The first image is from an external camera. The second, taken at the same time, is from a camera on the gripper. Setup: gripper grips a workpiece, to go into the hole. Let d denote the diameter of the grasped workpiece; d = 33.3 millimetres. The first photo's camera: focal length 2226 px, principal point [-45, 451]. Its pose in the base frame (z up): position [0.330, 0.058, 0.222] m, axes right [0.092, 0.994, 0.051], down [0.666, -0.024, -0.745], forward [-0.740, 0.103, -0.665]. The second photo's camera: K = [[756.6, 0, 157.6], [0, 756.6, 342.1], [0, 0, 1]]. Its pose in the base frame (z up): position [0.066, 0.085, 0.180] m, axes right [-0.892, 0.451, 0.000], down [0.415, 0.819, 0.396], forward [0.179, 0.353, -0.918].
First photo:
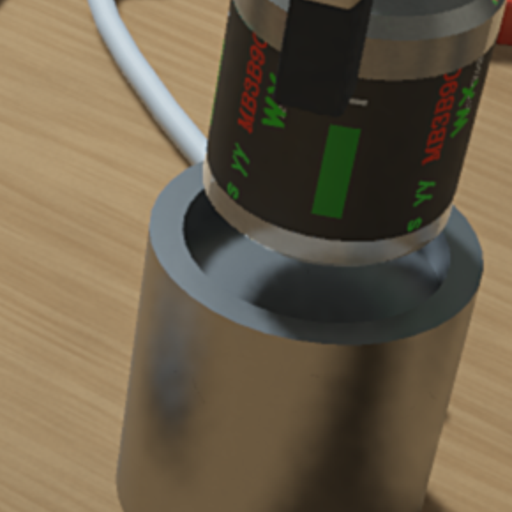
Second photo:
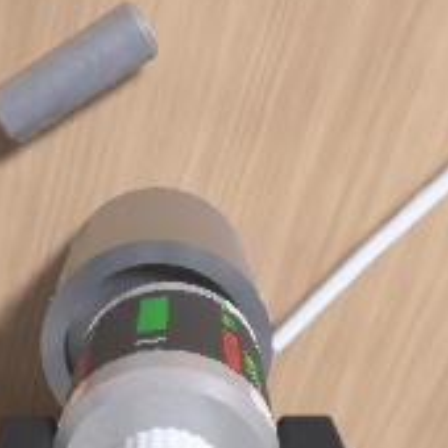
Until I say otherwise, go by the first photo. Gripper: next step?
Shift the workpiece 2.5 mm toward the viewer. Then guide it straight in.
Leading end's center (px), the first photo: [324, 197]
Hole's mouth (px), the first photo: [315, 239]
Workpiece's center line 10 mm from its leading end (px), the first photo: [337, 136]
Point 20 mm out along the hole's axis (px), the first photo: [340, 114]
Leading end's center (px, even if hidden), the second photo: [170, 362]
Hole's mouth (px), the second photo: [157, 352]
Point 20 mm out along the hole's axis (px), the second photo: [156, 400]
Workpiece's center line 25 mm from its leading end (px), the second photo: [167, 431]
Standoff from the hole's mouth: 5.2 mm
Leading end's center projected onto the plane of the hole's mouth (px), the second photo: [169, 350]
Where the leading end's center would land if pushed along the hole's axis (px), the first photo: [317, 229]
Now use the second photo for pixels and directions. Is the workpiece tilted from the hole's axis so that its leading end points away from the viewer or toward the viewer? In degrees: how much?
Toward, 1°
